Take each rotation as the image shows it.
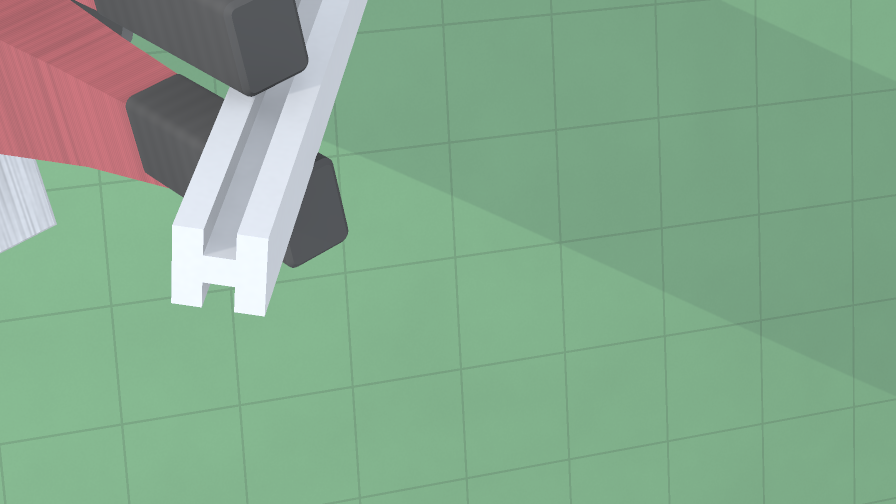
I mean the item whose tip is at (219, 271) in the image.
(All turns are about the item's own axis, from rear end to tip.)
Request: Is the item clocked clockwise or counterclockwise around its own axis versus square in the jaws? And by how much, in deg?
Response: 15° clockwise
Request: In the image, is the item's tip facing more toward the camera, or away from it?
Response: Toward
